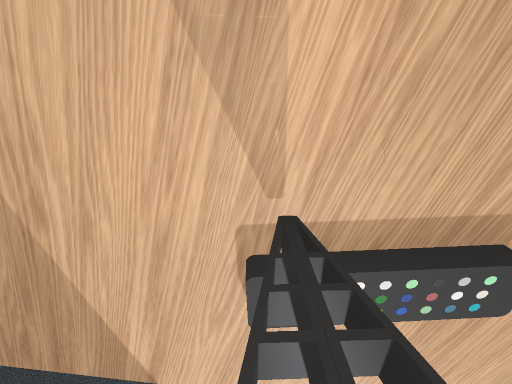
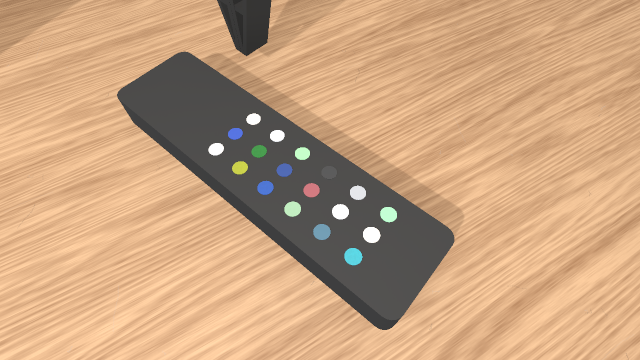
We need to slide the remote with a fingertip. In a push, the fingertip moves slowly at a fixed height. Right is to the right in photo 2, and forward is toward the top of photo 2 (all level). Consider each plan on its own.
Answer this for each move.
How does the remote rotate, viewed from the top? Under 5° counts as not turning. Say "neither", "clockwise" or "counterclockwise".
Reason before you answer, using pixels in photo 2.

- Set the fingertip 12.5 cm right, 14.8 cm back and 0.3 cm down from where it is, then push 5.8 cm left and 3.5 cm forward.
Center of mass: (267, 167)
Path: (543, 310) to (383, 225)
The line of the push goes through the center of mass.
That leaves almost no lever to turn it.
Answer: neither

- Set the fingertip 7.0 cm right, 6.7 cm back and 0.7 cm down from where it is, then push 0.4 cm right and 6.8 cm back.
Center of mass: (267, 167)
Path: (379, 145) to (404, 278)
Looking along the push, its line passes 5.6 cm left of the center of mass.
Pushing on the left turns it clockwise.
Answer: clockwise

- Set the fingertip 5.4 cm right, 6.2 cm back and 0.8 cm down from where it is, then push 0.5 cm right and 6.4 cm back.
Center of mass: (267, 167)
Path: (347, 137) to (365, 256)
Looking along the push, its line passes 4.1 cm left of the center of mass.
Pushing on the left turns it clockwise.
Answer: clockwise

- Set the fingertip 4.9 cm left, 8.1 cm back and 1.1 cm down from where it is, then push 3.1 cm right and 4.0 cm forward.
Center of mass: (267, 167)
Path: (139, 171) to (214, 111)
Looking along the push, its line passes 5.1 cm left of the center of mass.
Pushing on the left turns it clockwise.
Answer: clockwise

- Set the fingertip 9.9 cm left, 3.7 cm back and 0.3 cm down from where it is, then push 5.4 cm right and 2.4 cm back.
Center of mass: (267, 167)
Path: (60, 95) to (150, 130)
Looking along the push, its line passes 0.6 cm right of the center of mass.
The fingertip meets that side 74° from head-on, so it slides along it, and the force ends up near the center of mass.
Answer: neither

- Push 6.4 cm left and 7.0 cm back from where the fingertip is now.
Center of mass: (267, 167)
Path: (251, 45) to (105, 140)
Looking along the push, its line passes 6.6 cm right of the center of mass.
Pushing on the right turns it counterclockwise.
Answer: counterclockwise
